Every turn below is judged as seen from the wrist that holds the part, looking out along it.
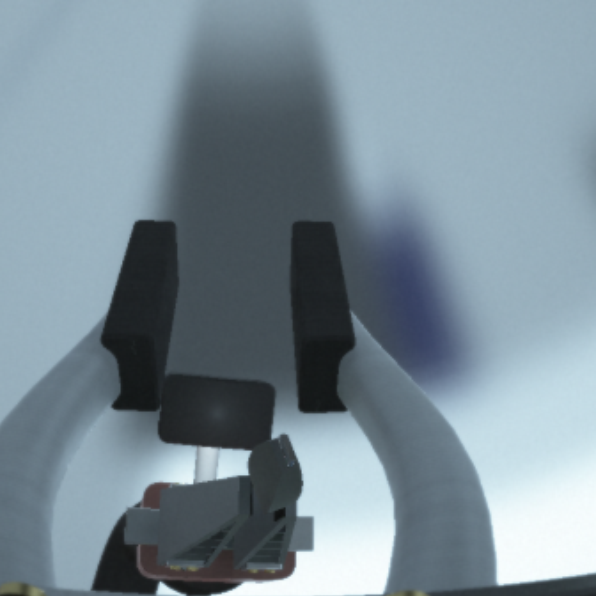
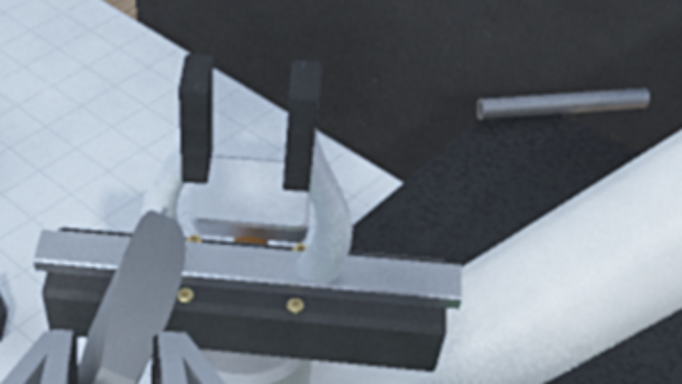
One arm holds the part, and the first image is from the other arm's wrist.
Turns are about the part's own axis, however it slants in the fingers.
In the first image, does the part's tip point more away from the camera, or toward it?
toward
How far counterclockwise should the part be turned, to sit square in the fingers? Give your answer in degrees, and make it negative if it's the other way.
+21
